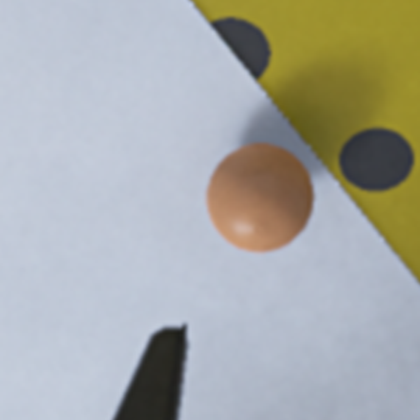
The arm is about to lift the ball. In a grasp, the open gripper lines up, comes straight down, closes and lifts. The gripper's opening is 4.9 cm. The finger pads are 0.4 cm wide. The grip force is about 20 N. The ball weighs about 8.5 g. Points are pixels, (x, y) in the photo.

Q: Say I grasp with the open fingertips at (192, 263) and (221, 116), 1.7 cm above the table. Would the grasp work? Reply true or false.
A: false
